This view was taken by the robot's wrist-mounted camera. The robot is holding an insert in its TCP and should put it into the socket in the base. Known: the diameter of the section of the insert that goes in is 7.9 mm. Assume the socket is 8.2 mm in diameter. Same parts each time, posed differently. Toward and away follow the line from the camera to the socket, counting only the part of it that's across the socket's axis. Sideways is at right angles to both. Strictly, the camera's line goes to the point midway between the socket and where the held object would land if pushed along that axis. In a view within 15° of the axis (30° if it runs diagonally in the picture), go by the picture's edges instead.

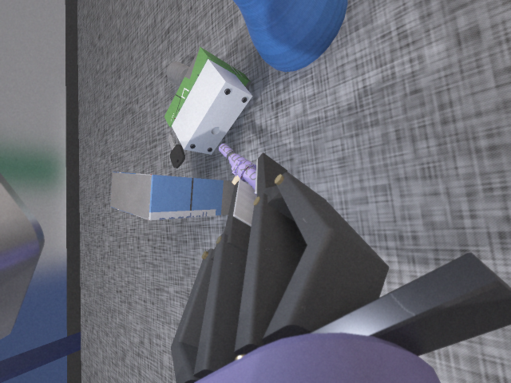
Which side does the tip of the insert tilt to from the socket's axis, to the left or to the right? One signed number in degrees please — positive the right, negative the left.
-10.3
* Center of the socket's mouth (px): (215, 130)

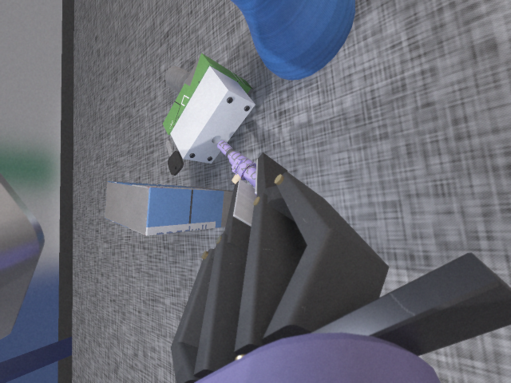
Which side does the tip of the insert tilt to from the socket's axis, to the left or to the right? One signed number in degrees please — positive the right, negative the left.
-11.0
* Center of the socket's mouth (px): (216, 139)

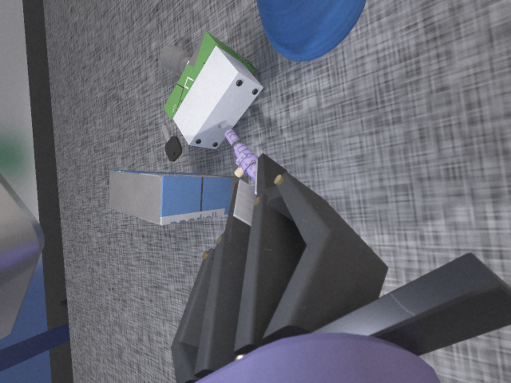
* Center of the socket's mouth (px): (223, 124)

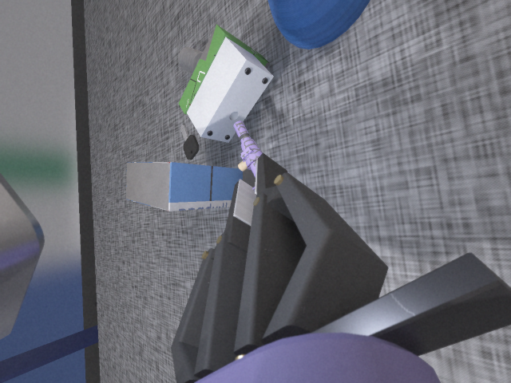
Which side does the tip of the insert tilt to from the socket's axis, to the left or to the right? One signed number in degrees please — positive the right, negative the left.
8.4
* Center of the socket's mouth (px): (234, 115)

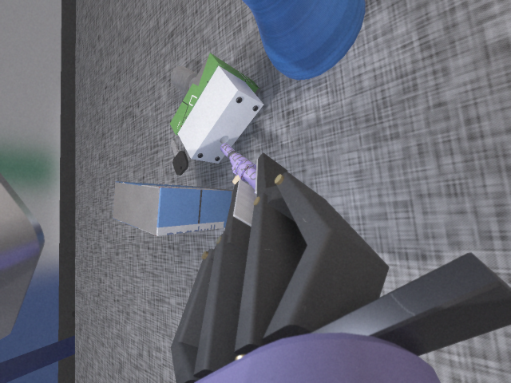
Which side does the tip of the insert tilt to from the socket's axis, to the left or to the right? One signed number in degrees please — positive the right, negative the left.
-8.7
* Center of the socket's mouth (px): (224, 139)

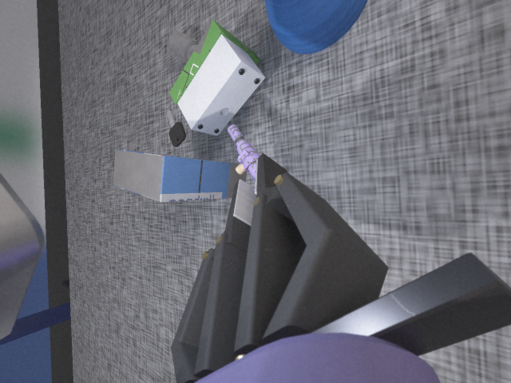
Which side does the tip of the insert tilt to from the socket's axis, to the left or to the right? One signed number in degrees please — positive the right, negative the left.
-0.1
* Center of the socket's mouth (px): (224, 111)

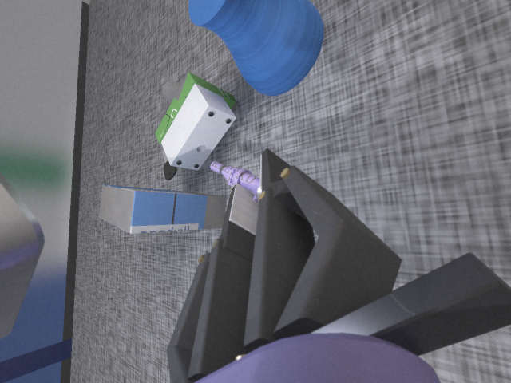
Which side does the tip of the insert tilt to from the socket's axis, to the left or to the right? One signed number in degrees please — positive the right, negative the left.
-25.0
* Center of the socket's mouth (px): (201, 148)
